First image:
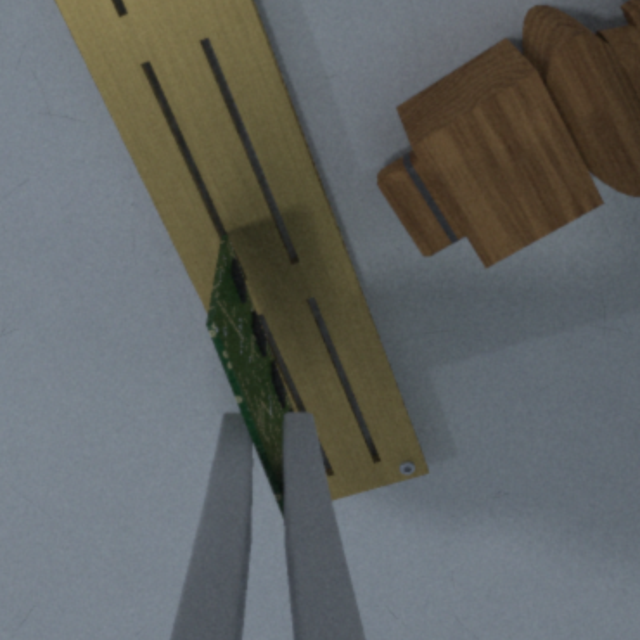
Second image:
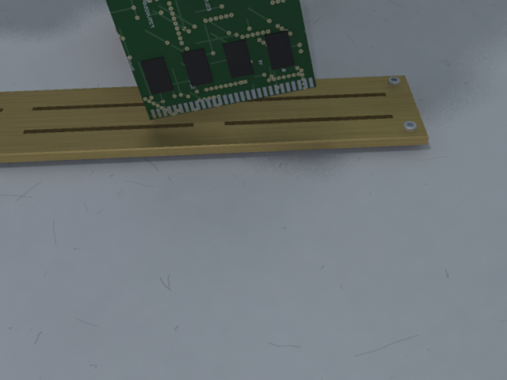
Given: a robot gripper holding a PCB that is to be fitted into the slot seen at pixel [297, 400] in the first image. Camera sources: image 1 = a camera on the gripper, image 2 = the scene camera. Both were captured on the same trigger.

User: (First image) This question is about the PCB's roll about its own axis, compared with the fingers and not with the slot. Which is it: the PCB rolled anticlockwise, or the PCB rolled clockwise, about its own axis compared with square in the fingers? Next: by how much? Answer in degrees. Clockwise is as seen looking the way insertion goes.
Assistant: anticlockwise, 19 degrees

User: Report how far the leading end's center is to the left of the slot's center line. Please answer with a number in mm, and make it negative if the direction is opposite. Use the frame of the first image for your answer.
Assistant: 8.7

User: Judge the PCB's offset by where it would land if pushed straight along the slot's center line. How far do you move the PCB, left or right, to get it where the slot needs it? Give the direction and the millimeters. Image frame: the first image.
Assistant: 8.7 mm right

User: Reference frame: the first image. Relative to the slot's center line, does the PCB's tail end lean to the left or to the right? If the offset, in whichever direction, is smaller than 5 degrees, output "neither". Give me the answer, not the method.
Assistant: neither

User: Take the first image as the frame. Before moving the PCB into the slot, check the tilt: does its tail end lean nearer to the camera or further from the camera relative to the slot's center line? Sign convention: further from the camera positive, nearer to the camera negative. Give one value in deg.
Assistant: -12

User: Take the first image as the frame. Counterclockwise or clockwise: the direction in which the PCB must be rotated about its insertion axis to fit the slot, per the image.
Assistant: counterclockwise

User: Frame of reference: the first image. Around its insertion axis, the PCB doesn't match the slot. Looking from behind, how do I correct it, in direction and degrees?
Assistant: Counter-clockwise by 2°

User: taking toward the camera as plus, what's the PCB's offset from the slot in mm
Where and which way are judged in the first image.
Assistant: +25.5 mm

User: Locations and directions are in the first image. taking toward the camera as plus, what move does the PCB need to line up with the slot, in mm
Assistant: -25.5 mm

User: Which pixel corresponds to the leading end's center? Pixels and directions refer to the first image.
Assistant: (264, 340)

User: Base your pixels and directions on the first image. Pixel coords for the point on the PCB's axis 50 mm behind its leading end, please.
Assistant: (265, 423)

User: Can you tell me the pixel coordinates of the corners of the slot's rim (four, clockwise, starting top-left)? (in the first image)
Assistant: (255, 317), (263, 314), (334, 473), (327, 475)

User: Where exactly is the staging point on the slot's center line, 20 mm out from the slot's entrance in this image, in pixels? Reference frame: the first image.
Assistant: (299, 444)

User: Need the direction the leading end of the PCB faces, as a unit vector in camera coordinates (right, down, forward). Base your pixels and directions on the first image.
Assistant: [-0.01, -0.34, 0.94]

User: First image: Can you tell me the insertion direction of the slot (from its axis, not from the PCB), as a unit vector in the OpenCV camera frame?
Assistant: [0.00, -0.53, 0.85]

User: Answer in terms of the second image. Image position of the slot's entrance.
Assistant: (308, 119)

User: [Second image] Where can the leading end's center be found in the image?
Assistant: (232, 103)

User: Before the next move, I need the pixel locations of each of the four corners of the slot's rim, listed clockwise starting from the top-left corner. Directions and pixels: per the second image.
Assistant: (225, 121), (391, 114), (392, 118), (225, 125)

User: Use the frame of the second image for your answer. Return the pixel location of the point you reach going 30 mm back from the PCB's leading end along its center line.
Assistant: (209, 22)

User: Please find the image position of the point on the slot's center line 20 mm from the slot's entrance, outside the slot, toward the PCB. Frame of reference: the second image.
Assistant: (310, 70)

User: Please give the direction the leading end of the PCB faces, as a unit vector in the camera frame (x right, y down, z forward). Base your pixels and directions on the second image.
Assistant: [0.22, 0.78, 0.58]

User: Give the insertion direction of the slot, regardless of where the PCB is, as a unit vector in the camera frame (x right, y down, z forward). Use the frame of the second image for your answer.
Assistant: [0.02, 0.75, 0.66]

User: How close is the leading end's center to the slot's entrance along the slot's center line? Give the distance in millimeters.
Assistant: 8.2 mm

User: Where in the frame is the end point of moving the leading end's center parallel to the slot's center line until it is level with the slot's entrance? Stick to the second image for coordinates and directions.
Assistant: (233, 122)

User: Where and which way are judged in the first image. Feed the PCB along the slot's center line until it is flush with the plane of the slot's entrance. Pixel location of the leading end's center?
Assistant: (264, 323)

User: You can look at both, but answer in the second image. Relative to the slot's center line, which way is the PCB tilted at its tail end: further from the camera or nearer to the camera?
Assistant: further

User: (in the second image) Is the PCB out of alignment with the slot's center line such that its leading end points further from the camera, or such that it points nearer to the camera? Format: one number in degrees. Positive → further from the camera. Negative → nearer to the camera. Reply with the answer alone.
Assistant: -5
